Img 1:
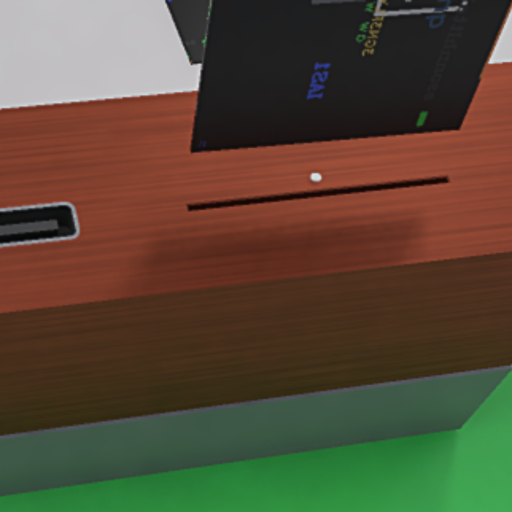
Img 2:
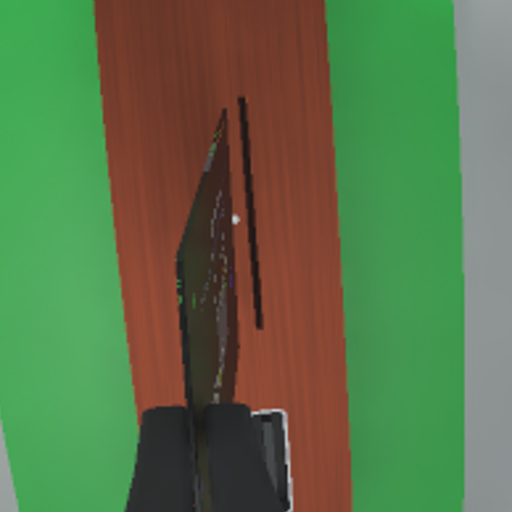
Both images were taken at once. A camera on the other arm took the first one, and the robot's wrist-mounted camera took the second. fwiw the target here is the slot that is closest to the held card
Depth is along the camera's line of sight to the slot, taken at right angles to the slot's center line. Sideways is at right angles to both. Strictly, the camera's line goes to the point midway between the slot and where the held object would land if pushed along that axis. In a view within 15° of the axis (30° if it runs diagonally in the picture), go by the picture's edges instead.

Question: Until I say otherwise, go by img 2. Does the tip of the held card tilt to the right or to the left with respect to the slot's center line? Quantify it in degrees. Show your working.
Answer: Tip at (231, 232)
50 mm back along its center line: (214, 334)
If it were straight, that would be at (250, 330)
The difference has a component of 36.7 px to the left
At about 6.33 px/mm, that's 36.7 / 6.33 = 5.8 mm
Its rear end leans asin(5.8 / 50) = 7° that way, so its tip points to the right
Final answer: 7 degrees right
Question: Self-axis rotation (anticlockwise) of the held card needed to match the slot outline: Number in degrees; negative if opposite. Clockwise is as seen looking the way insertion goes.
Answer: +2
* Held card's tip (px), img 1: (326, 140)
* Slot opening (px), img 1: (320, 192)
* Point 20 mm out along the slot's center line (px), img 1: (350, 116)
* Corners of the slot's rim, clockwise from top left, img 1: (191, 204), (442, 176), (445, 182), (193, 209)
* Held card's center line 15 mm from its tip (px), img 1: (346, 71)
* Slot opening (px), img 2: (251, 217)
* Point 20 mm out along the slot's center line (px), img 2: (259, 247)
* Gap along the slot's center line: 9.1 mm
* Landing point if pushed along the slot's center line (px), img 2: (228, 219)
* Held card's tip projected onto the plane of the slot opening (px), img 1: (314, 173)
